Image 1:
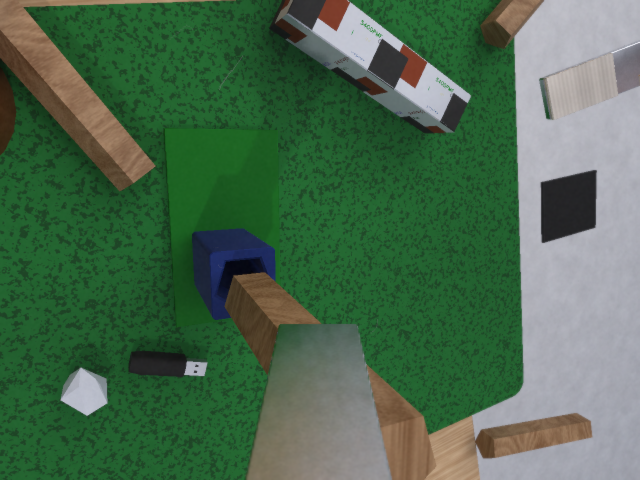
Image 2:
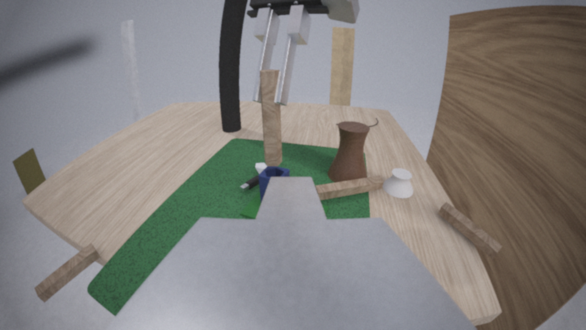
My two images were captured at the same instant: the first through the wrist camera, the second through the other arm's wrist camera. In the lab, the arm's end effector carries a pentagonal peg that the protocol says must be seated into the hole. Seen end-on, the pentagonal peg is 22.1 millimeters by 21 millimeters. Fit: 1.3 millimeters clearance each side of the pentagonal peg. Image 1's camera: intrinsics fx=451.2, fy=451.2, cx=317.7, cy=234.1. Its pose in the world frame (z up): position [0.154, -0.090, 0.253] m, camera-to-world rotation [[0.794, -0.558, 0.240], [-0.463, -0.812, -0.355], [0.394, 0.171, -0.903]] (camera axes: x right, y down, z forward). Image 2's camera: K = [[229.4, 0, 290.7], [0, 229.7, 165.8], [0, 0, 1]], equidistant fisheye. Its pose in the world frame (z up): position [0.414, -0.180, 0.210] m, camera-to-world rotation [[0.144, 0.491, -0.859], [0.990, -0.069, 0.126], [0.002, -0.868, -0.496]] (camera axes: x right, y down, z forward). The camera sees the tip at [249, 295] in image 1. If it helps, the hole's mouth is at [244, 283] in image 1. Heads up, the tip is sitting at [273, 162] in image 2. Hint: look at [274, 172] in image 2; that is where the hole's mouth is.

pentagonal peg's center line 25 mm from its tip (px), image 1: [267, 315]
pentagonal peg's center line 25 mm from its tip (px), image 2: [272, 144]
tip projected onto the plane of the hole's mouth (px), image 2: [273, 171]
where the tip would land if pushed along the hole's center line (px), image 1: [242, 286]

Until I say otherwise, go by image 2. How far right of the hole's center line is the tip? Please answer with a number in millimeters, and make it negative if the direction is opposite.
-0.9

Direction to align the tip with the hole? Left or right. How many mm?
0.9 mm right

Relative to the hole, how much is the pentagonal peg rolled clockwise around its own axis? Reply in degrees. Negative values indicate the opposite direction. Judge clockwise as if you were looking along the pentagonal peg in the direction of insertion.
0

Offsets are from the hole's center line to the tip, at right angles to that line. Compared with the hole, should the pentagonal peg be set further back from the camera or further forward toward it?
Further forward

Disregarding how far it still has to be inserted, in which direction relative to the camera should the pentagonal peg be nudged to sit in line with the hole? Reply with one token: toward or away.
toward

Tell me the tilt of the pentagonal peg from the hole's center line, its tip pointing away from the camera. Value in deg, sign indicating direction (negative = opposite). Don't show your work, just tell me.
0

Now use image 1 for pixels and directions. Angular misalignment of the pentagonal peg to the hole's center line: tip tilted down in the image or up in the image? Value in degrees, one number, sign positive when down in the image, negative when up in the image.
-1

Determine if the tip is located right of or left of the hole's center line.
left
